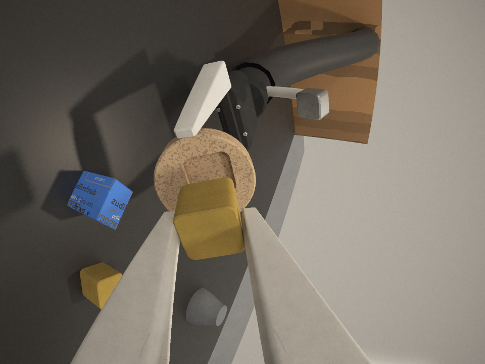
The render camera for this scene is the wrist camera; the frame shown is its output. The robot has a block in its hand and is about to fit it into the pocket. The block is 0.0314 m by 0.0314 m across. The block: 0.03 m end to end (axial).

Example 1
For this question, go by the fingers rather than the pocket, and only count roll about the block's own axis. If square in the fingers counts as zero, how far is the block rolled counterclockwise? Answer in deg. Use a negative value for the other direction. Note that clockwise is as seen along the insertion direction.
9.8
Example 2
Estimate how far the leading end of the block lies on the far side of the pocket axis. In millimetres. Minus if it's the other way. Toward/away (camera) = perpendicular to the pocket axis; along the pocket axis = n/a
-5.9
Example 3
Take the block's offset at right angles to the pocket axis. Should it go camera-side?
No.
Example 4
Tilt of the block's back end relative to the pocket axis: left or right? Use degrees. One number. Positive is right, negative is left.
-0.4
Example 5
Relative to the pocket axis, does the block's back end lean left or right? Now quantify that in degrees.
left, 0.4°
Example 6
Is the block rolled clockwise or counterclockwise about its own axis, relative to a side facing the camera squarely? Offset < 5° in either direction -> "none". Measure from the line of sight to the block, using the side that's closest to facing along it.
counterclockwise
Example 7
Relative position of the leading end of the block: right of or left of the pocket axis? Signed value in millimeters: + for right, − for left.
1.0
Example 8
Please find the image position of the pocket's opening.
(209, 176)
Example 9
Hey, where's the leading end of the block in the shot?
(210, 202)
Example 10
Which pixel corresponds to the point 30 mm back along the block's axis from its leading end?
(210, 236)
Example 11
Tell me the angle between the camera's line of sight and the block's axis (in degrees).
34.3°
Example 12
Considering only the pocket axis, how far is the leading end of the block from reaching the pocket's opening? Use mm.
44.2 mm
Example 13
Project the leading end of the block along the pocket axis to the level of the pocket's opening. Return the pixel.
(211, 169)
